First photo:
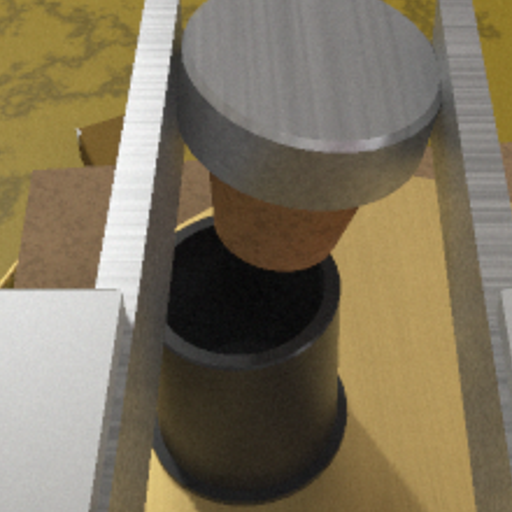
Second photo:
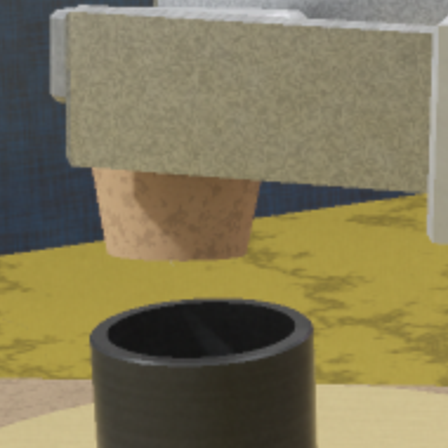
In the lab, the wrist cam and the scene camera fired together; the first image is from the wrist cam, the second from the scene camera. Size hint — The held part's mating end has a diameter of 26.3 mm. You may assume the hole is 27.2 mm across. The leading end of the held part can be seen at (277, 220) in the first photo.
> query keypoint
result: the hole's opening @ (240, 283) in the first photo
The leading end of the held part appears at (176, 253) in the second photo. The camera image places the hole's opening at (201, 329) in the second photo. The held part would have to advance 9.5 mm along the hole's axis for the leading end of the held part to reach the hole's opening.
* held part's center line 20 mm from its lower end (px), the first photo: (298, 129)
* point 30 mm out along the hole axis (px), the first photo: (232, 148)
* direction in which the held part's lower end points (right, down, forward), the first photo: [-0.17, 0.75, 0.64]
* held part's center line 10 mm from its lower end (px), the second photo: (177, 184)
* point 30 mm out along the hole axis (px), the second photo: (190, 125)
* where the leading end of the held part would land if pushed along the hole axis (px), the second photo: (180, 316)
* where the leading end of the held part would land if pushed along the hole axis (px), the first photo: (277, 259)
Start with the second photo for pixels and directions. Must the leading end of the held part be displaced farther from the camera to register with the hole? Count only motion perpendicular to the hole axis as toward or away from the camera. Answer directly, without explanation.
no
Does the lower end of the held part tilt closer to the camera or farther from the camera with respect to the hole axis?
closer
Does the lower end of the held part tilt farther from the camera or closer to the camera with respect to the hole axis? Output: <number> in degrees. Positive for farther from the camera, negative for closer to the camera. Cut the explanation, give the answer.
-9
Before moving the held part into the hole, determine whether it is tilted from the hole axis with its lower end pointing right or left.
left
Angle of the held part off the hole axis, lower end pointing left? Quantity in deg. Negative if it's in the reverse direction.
3
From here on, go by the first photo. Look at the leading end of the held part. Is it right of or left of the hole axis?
right
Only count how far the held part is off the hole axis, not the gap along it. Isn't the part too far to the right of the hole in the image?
Yes
